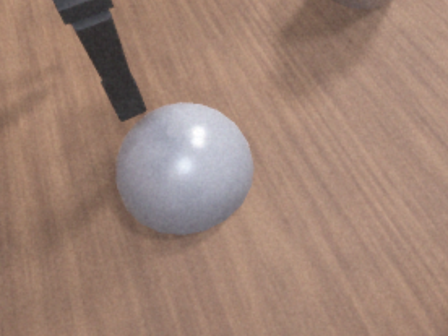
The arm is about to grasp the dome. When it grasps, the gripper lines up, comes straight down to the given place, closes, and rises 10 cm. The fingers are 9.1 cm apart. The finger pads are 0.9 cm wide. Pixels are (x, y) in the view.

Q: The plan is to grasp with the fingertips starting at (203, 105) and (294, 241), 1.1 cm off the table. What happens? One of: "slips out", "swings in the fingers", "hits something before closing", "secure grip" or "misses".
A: hits something before closing
